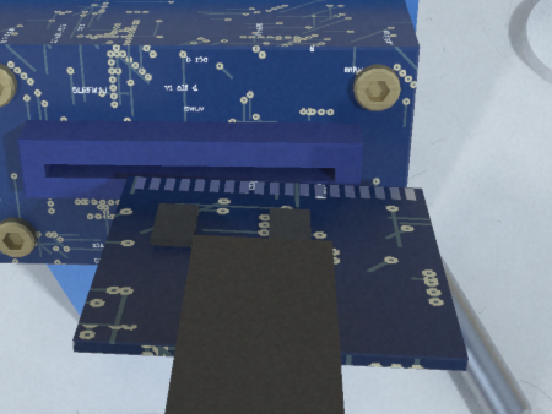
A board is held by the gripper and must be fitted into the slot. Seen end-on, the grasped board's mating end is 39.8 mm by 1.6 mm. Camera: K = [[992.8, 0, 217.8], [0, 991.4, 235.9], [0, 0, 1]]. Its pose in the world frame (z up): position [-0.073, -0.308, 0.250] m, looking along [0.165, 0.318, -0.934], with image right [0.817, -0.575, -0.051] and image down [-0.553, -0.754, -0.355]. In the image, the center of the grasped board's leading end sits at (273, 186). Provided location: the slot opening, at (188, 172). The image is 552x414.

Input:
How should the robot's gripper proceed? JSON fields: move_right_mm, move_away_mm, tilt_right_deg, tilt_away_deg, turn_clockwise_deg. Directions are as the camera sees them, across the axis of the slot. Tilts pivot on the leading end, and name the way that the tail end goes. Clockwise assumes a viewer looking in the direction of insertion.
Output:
{"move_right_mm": -11.7, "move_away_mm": 0.5, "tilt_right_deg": 0, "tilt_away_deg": 2, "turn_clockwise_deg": -2}
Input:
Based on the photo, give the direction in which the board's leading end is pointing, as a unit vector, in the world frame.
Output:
[0.46, 0.60, -0.65]
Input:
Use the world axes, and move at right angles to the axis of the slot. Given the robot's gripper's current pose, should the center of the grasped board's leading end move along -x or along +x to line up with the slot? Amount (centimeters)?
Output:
0.90 cm -x
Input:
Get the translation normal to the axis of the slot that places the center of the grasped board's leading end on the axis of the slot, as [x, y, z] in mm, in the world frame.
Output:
[-9.0, 7.5, 0.6]
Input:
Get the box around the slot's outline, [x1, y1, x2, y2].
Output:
[43, 164, 335, 181]
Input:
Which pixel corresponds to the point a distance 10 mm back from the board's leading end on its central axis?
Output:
(272, 220)
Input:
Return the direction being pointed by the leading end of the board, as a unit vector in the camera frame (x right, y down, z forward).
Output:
[0.06, -0.48, 0.88]
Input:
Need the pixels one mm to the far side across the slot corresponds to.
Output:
6.4
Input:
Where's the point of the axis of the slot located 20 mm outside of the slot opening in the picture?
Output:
(174, 248)
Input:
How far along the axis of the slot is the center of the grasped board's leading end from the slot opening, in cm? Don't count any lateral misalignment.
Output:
0.23 cm
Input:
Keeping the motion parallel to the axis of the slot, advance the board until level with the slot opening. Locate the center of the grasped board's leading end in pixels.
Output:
(273, 179)
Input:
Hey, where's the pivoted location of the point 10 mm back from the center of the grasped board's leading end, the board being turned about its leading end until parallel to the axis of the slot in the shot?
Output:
(272, 223)
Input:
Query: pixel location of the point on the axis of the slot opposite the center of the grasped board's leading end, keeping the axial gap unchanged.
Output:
(187, 180)
